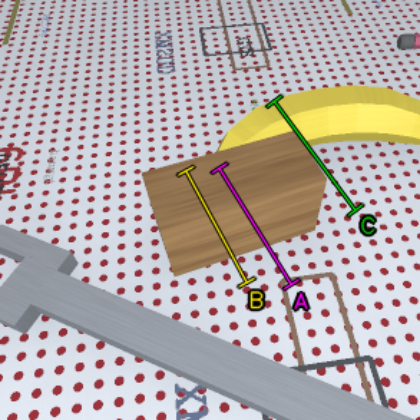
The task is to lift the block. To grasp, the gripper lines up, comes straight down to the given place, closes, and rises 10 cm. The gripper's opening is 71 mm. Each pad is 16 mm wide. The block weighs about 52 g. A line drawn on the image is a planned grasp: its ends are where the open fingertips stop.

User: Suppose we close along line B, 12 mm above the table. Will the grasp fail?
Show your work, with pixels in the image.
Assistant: Open fingertips: (186, 170) and (246, 282)
Way in: clear.
The fingers overlap it by 26 mm from their tips.
Width at the pads: 32 mm
Once gripped, the pads press on it head-on.
Weight: about 52 g
Center of mass: (234, 203), 11 mm horizontally from the middle of where it's gripped
The pads can hold that.
Answer: No
